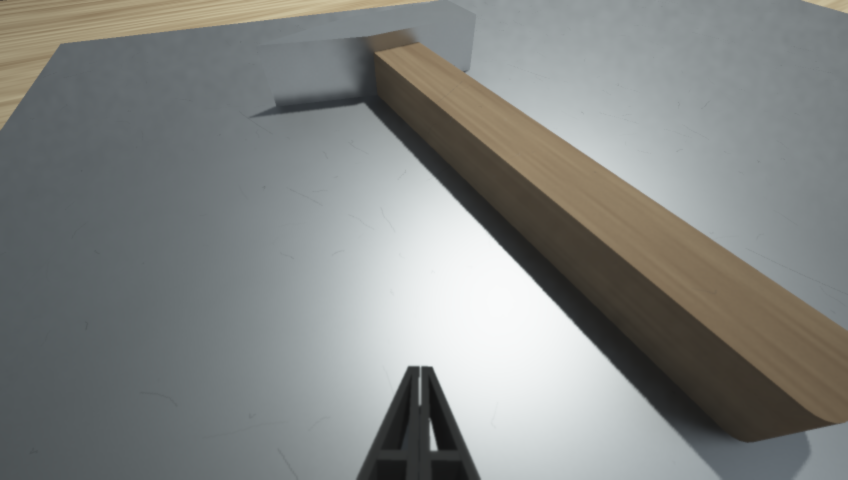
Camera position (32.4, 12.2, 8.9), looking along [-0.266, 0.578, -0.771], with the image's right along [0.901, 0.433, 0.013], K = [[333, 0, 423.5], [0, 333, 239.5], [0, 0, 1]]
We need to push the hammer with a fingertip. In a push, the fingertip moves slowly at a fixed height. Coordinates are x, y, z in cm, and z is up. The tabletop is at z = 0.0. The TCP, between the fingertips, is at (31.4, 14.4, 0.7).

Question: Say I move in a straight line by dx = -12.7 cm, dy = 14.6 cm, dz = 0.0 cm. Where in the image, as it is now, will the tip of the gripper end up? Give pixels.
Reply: (335, 51)

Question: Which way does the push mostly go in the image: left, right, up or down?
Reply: up

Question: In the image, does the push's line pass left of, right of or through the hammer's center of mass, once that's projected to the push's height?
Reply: Left of it

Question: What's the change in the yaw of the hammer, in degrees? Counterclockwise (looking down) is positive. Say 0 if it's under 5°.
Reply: -40

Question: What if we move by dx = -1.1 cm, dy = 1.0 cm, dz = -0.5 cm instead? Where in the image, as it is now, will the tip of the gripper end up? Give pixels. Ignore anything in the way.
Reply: (399, 335)

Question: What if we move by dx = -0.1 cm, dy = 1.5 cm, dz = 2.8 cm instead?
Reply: (450, 262)
